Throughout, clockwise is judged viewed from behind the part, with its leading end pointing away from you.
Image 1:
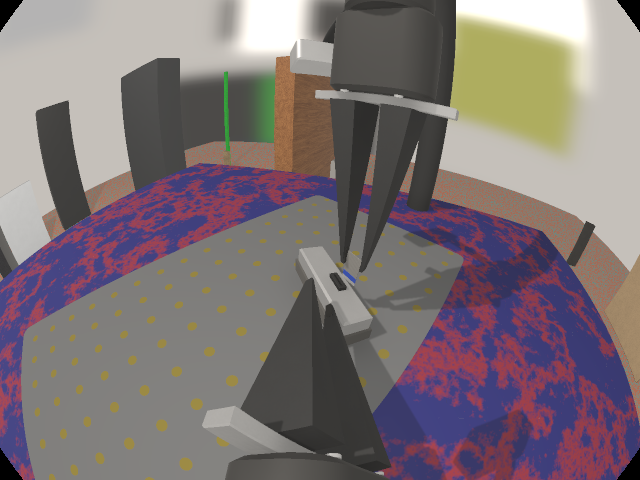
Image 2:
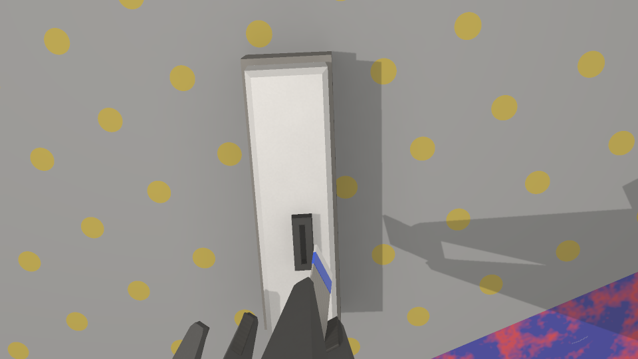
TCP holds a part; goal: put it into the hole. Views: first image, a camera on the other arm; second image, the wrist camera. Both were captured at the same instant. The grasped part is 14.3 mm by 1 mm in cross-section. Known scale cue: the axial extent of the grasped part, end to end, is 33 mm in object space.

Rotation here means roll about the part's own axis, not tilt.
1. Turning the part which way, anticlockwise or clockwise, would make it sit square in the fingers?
anticlockwise
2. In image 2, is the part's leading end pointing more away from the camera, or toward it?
away
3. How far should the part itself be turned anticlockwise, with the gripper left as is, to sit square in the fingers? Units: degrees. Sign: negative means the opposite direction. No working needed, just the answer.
10
